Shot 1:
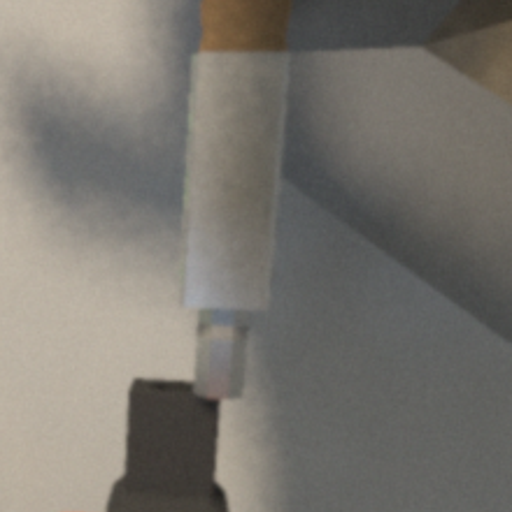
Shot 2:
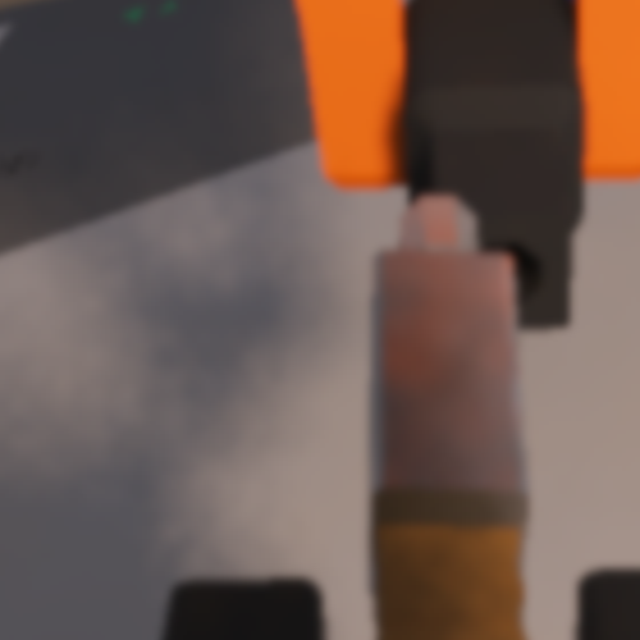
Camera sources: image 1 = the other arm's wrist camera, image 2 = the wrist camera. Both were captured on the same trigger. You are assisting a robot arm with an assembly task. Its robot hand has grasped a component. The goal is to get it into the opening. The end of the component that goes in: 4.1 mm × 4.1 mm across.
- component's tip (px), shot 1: [218, 393]
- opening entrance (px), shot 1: [174, 387]
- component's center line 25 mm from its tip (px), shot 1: [241, 75]
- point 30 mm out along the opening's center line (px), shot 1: [195, 27]
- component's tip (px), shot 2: [436, 227]
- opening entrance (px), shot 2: [503, 275]
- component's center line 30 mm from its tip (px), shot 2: [449, 609]
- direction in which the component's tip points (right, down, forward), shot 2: [-0.02, -0.74, 0.67]
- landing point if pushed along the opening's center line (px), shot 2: [436, 225]
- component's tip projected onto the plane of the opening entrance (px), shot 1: [218, 396]
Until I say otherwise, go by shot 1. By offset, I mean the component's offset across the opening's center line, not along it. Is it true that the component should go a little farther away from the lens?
Yes
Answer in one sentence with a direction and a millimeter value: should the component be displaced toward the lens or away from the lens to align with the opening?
It should be displaced 3.4 mm away from the lens.
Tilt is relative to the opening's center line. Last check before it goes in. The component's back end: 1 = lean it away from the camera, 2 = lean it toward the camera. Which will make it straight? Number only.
1
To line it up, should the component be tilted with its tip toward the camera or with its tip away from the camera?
Tilt it 2° with its tip toward the camera.
